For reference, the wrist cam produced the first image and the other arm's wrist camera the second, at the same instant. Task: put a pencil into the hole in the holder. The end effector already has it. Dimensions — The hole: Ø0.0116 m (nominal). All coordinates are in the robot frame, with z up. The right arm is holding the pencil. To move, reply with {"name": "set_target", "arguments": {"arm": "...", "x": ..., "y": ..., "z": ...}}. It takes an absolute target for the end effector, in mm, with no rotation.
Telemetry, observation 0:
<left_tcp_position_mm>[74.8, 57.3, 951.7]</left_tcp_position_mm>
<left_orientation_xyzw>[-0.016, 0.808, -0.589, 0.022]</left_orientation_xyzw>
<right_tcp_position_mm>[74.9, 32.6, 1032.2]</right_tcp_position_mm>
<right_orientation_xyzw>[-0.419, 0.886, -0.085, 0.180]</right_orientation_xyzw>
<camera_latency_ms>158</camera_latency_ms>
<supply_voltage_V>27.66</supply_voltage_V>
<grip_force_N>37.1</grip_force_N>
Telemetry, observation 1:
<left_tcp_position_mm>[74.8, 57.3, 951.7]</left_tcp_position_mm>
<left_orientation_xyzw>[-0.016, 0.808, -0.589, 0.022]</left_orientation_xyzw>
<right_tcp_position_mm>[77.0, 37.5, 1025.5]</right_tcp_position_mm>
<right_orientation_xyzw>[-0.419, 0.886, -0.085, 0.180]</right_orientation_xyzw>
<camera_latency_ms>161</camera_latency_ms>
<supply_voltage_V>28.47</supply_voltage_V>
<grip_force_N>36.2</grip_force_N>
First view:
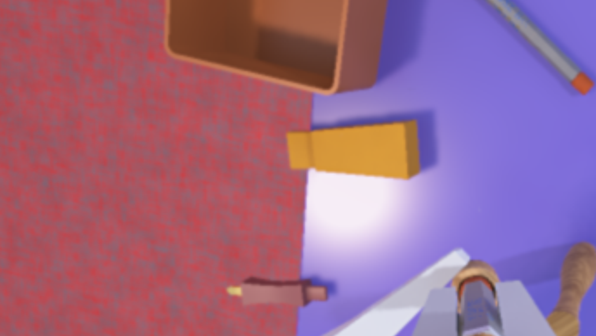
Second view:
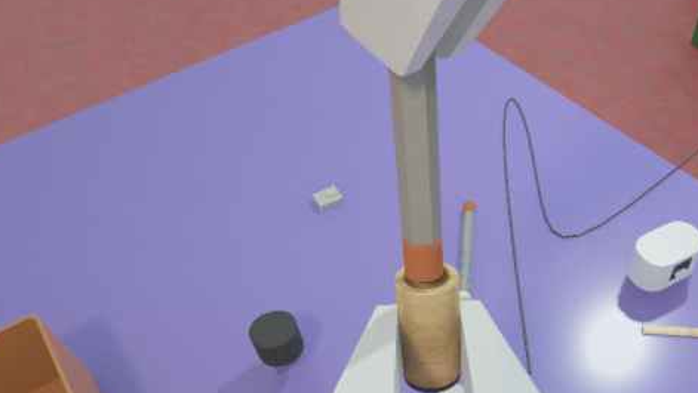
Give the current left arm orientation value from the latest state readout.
[-0.016, 0.808, -0.589, 0.022]
